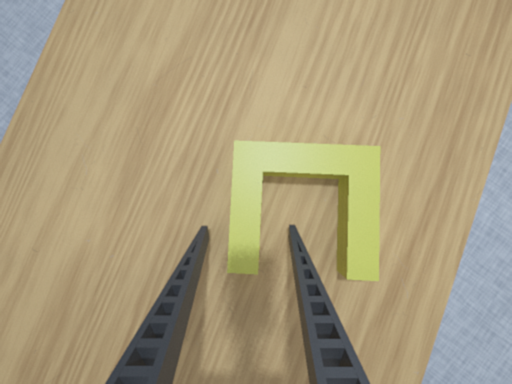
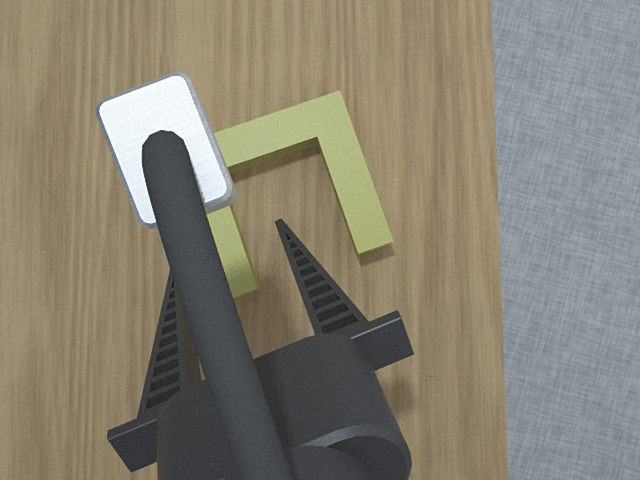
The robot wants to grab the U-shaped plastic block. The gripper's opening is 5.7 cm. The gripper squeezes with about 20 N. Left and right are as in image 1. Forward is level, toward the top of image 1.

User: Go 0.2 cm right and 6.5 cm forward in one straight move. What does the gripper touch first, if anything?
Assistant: The U-shaped plastic block
